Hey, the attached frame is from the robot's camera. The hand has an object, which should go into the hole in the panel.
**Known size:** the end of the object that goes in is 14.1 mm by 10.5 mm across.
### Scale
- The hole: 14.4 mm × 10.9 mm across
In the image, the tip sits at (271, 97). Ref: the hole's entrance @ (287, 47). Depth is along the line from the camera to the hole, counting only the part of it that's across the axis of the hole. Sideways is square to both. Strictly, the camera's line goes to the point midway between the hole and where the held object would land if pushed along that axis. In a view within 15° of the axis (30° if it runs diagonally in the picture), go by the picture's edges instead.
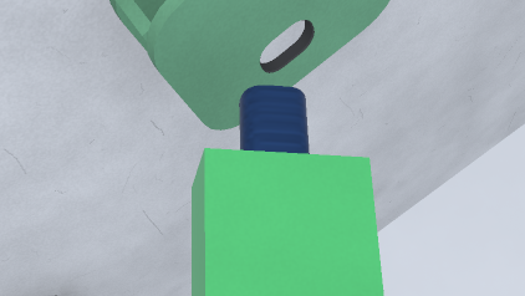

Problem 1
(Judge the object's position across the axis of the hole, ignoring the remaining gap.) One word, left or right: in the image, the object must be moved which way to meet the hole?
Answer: right
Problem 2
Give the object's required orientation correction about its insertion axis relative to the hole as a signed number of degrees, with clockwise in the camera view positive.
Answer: -30°
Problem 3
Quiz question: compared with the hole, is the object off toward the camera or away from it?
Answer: Toward it
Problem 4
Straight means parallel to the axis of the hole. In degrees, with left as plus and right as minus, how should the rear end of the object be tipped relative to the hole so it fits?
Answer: -31°
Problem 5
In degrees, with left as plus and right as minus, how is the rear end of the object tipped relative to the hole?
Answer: +31°
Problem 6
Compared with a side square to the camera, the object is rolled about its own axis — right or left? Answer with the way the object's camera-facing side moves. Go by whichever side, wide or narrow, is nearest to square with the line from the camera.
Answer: Right
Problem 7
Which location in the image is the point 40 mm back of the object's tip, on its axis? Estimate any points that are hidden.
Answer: (280, 277)
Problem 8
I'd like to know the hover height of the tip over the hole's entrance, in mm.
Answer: 12.9 mm
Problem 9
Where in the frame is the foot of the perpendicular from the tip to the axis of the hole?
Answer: (319, 82)
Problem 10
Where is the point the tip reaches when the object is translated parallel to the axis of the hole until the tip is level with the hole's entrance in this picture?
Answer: (240, 60)
